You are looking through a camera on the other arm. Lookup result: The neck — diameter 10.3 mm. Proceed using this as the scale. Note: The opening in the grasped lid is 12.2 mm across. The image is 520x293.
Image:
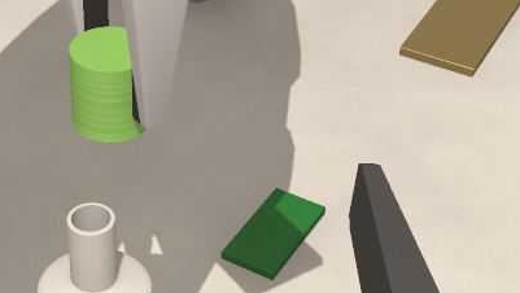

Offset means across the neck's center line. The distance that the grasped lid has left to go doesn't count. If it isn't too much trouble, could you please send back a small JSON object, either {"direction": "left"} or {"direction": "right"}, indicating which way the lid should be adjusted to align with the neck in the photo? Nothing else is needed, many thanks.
{"direction": "left"}
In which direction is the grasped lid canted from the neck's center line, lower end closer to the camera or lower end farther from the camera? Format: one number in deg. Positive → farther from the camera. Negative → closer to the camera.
0.0
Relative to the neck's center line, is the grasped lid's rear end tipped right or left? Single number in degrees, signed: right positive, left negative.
0.8
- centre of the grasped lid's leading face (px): (111, 119)
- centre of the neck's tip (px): (90, 218)
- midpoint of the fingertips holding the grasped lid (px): (121, 94)
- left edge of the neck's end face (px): (66, 219)
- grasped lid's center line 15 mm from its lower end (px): (110, 55)
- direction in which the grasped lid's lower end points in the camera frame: [-0.02, 0.76, 0.65]
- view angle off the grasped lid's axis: 52.8 degrees
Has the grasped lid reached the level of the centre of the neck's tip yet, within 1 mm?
no
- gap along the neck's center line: 27 mm
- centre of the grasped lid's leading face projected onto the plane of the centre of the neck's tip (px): (115, 220)
